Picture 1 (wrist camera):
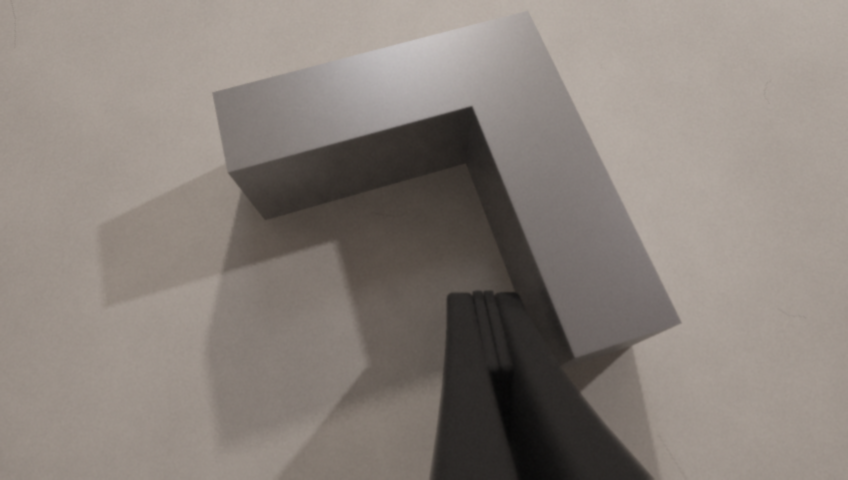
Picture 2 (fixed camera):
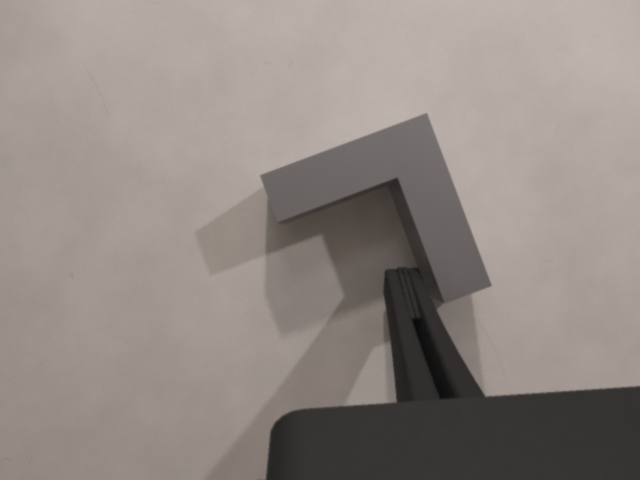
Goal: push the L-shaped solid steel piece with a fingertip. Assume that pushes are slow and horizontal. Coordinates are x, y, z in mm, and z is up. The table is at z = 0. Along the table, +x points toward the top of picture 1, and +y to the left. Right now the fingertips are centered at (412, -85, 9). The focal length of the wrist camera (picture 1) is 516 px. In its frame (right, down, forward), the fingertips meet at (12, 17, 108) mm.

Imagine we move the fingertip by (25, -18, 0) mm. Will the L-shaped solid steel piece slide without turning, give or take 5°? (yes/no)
no

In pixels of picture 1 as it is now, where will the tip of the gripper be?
(557, 212)

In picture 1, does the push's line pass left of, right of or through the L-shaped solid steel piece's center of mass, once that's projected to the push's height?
Right of it

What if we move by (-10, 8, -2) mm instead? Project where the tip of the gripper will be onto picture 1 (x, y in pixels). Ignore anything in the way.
(444, 375)

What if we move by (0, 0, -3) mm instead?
(480, 325)

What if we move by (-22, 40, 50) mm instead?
(149, 437)

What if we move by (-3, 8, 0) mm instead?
(443, 335)

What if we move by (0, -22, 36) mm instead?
(660, 271)
